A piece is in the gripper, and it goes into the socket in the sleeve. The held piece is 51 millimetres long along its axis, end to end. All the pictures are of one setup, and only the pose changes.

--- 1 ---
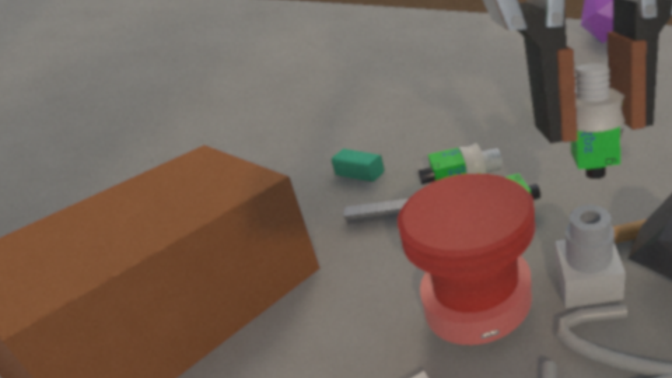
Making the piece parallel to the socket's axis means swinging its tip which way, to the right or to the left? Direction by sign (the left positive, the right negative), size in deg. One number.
3.1
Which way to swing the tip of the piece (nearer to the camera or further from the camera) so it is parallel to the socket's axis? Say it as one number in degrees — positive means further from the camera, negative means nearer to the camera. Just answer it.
8.5
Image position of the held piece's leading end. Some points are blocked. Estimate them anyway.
[595, 175]
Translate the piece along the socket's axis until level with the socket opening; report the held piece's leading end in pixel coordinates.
[594, 212]

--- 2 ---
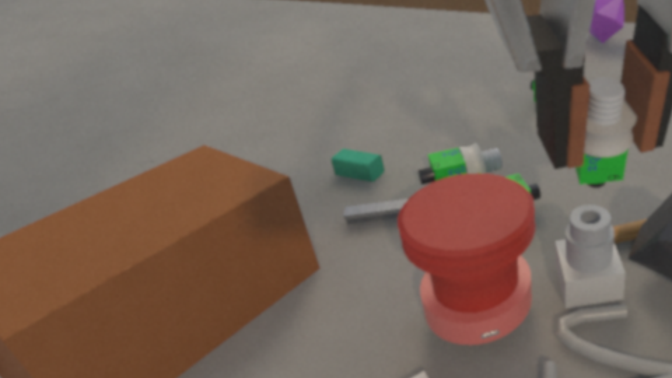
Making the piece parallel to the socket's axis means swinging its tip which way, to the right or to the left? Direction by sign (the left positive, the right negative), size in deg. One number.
-3.4
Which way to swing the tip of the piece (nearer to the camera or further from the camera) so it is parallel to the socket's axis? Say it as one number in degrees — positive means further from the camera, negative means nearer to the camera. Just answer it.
-9.5
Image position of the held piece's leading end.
[595, 181]
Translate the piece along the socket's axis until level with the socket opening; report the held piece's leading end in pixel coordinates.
[594, 223]

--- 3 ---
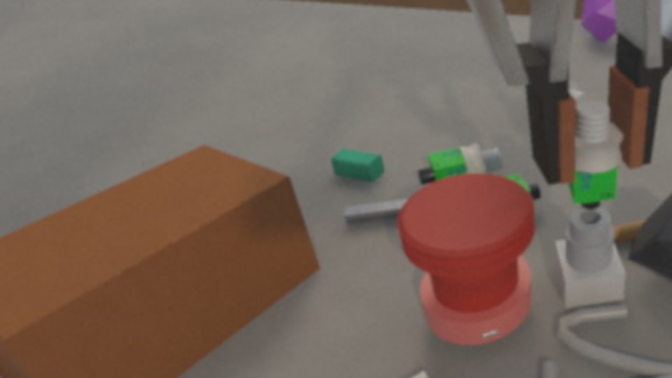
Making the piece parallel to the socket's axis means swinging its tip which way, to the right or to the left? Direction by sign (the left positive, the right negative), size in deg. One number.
0.0
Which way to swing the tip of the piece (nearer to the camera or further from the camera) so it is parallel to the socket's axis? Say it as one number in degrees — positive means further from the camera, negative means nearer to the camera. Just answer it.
0.0
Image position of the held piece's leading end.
[590, 203]
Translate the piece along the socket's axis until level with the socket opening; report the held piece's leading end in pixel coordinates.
[590, 216]

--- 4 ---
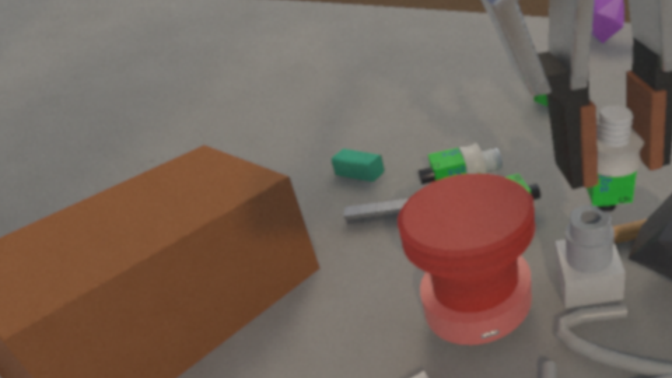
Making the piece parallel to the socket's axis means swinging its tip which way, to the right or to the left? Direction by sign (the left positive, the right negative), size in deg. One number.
-2.8
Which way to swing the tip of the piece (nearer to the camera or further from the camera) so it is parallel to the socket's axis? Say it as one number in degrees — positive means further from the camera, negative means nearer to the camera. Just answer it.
0.1
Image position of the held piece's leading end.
[606, 206]
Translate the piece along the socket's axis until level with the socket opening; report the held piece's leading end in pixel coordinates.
[606, 213]

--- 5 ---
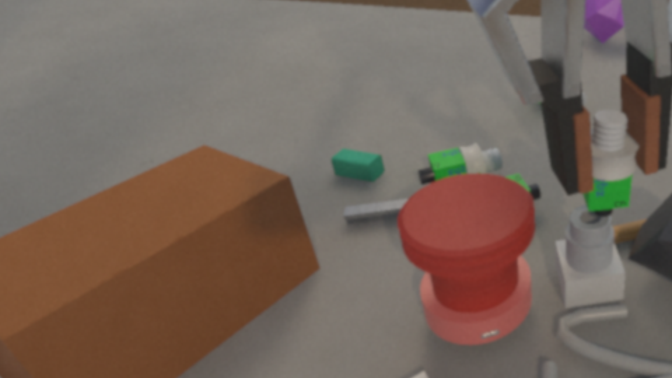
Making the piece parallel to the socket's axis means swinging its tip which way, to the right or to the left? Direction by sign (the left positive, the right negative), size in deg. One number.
-1.9
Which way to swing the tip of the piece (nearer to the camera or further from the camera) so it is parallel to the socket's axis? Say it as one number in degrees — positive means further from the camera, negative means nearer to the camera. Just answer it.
0.8
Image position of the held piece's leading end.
[602, 210]
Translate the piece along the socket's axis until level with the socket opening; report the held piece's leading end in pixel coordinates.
[602, 215]

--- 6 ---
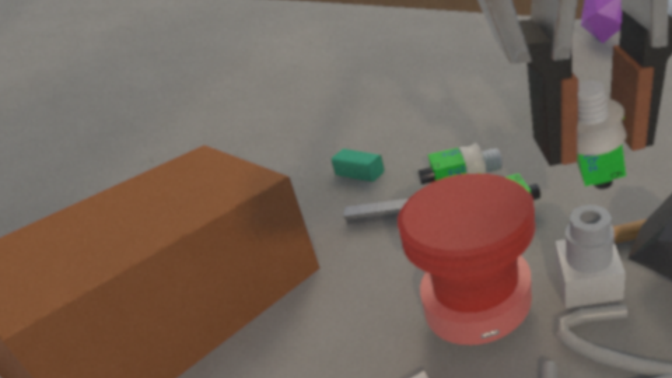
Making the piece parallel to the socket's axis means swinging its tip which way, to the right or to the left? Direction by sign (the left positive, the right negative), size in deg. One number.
8.8
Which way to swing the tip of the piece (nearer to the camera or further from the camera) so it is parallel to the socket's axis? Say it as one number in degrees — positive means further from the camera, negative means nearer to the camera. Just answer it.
-4.6
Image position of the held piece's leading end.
[603, 183]
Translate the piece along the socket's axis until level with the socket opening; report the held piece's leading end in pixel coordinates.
[602, 212]

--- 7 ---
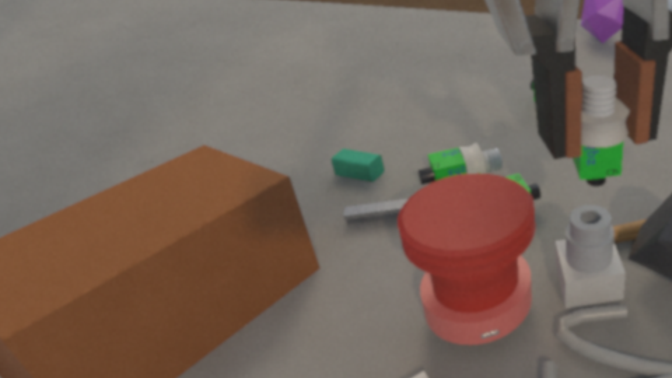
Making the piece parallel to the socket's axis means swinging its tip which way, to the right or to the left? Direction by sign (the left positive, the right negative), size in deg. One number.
0.0
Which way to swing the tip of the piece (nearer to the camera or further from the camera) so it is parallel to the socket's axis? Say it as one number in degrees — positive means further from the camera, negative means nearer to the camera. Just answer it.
-0.1
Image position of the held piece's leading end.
[595, 181]
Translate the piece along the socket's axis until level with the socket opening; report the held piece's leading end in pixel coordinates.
[595, 210]
